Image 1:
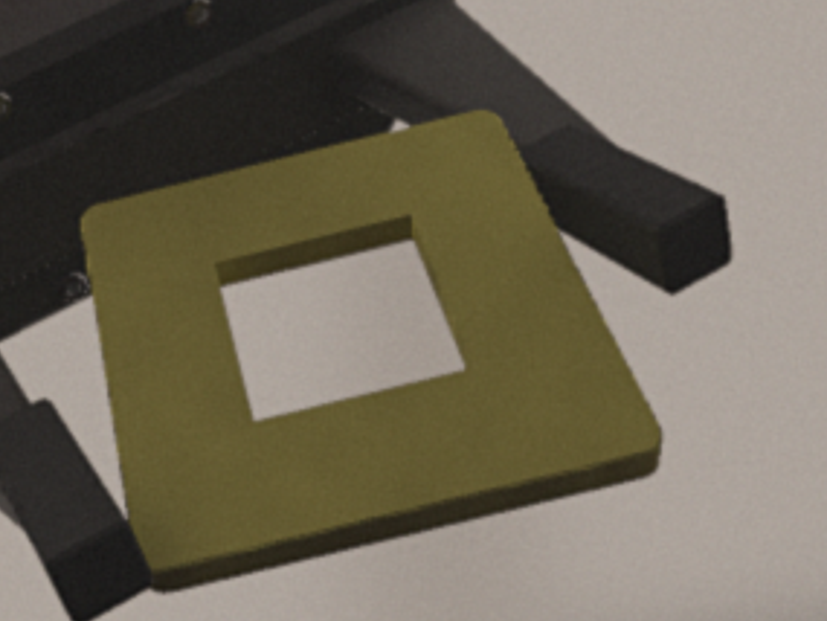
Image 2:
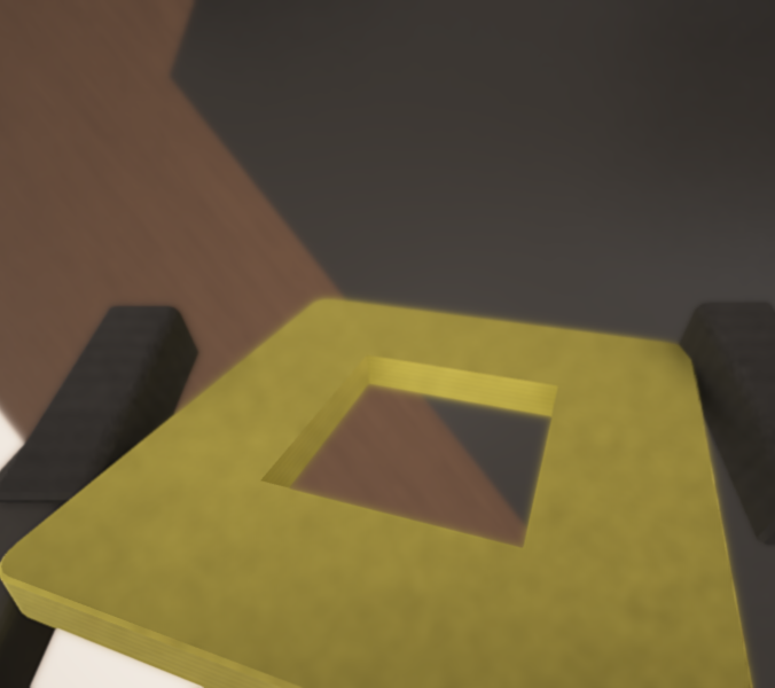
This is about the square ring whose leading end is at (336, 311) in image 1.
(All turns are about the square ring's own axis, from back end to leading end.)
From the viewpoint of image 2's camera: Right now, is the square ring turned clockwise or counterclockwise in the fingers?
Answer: Clockwise

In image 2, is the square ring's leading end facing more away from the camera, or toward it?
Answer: Toward

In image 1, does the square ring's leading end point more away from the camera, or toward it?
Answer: Toward

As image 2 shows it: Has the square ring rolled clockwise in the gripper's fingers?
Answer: Yes
